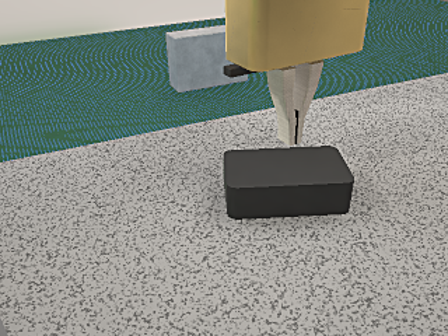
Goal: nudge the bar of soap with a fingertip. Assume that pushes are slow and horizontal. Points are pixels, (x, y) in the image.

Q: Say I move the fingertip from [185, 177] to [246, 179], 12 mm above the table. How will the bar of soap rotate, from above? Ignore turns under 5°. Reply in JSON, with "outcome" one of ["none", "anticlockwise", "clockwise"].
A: {"outcome": "none"}
